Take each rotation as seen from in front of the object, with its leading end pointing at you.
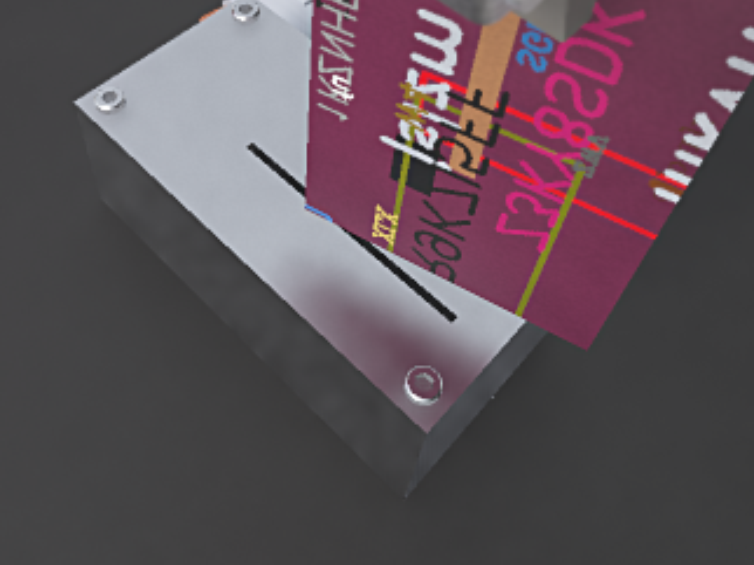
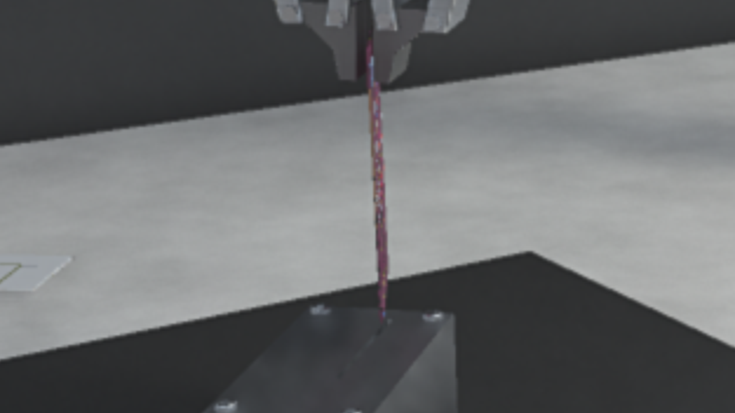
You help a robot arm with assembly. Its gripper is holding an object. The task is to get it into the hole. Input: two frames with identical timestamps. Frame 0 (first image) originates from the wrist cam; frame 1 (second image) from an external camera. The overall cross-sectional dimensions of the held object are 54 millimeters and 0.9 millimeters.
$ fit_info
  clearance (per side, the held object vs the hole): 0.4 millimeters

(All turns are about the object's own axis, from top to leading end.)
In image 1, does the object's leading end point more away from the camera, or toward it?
Away

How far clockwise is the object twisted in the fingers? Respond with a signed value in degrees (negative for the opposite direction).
16

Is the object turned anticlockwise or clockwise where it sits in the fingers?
Clockwise
